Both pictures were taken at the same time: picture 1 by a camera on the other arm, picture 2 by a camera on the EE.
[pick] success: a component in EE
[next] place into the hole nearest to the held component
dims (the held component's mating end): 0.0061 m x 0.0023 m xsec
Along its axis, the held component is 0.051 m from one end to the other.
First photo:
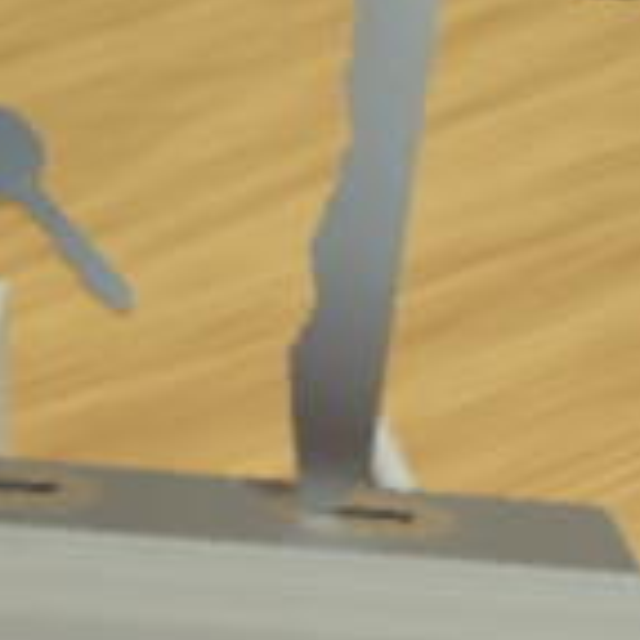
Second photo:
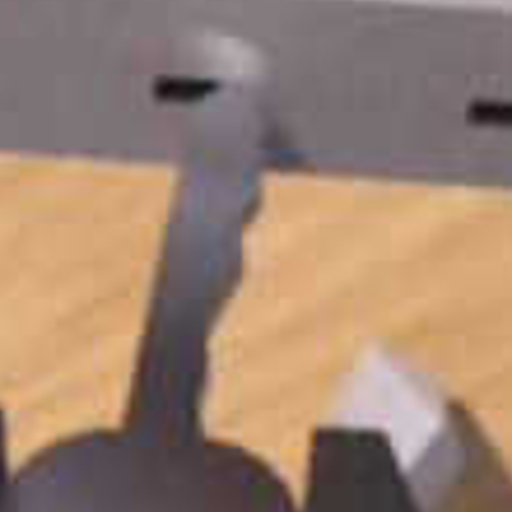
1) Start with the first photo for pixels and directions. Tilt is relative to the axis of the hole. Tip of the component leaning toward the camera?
No
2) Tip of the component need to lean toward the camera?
Yes
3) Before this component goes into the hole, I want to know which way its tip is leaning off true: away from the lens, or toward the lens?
Away from the lens
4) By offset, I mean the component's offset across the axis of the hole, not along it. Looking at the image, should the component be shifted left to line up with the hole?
No
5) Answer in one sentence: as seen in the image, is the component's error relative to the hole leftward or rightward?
Its error is leftward.
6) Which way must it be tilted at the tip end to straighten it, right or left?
right
